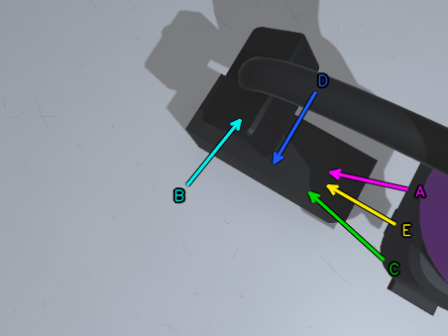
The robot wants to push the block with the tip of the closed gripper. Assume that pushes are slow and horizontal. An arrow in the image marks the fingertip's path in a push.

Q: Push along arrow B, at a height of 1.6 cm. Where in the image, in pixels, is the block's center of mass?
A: (278, 153)

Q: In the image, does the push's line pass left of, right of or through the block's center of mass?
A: Left of it

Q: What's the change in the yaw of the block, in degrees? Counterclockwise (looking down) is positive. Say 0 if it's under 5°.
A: -37
